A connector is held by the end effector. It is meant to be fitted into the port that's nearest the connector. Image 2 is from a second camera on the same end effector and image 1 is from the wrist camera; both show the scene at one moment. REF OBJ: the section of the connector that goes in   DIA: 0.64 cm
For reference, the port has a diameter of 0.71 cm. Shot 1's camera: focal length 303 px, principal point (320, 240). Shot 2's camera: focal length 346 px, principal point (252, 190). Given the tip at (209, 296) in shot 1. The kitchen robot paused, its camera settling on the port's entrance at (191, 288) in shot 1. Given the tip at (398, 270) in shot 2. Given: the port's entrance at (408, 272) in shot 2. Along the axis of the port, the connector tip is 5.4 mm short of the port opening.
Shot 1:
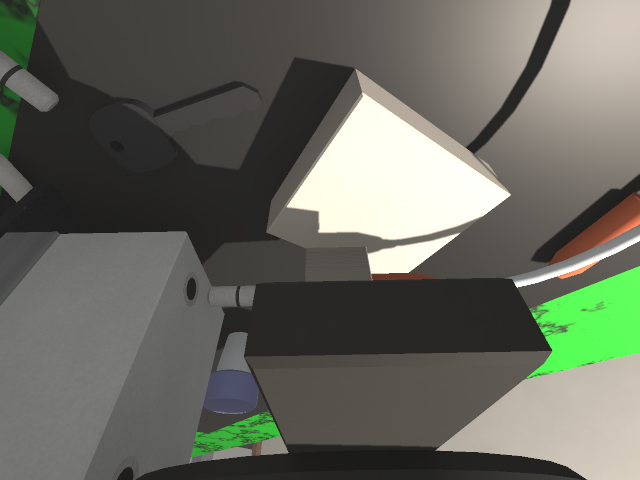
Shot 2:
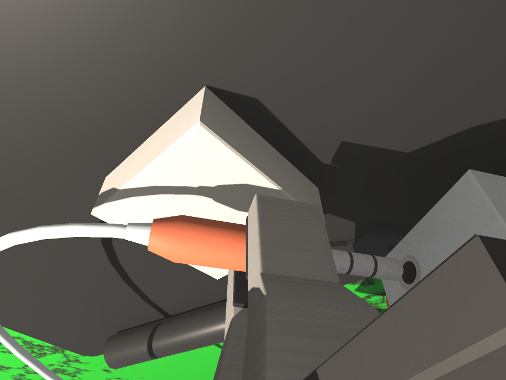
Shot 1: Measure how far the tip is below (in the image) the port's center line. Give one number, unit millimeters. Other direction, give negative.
2.5
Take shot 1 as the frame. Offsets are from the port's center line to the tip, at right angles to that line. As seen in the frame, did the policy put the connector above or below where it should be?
Below
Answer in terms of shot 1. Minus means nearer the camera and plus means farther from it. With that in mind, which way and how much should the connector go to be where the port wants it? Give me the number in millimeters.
-1.2 mm
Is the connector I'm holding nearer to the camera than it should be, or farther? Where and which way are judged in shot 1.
It's farther than it should be.
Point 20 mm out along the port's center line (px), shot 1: (255, 287)
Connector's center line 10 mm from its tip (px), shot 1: (241, 296)
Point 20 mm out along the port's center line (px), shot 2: (349, 264)
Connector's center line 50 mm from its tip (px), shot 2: (234, 246)
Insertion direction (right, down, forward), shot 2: [0.97, 0.17, 0.19]
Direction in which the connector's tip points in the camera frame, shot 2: [0.97, 0.17, 0.19]
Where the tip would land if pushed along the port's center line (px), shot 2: (414, 272)
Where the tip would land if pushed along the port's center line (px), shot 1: (192, 297)
